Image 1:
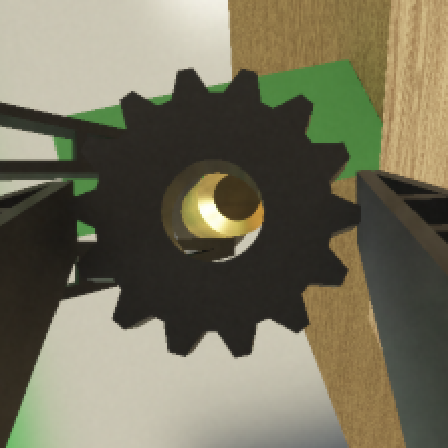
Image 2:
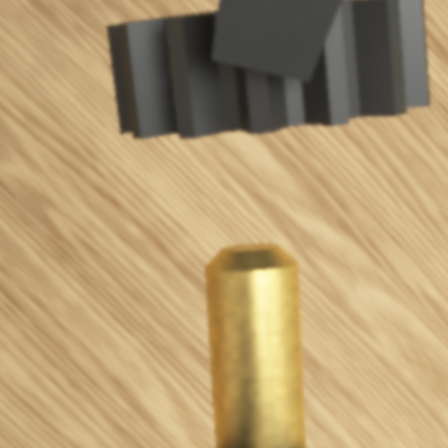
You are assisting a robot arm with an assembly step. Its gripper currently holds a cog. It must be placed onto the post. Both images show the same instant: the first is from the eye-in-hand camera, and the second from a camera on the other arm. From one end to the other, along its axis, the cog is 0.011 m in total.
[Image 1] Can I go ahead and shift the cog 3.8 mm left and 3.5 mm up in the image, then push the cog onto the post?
Not yet. That move goes the wrong way. Swing the cog's back end 7.5° right and 2.9° down in the image, pivoting on its leading end. Move the cog 3.8 mm right and 3.5 mm up in the image. Then guide it straight on.
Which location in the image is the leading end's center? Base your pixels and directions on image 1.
(217, 219)
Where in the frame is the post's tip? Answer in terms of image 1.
(237, 196)
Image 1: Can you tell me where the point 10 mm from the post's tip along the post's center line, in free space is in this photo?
(244, 192)
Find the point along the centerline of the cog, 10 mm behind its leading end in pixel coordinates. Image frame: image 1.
(213, 212)
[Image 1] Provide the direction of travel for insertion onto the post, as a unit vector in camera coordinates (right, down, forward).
[-0.17, 0.07, 0.98]
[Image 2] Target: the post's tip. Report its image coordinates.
(250, 247)
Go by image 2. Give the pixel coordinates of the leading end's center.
(275, 112)
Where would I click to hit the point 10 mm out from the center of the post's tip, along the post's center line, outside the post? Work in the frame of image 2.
(246, 157)
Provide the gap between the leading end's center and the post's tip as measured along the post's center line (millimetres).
14.7
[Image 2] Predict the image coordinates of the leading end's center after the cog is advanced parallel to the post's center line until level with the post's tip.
(280, 249)
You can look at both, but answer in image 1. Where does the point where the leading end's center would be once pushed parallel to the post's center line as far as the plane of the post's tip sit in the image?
(209, 222)
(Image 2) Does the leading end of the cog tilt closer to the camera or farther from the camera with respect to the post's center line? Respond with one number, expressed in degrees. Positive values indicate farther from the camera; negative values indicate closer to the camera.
7.3
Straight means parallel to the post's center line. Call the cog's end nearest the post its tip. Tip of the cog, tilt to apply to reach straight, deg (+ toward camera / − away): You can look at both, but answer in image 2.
7.3°
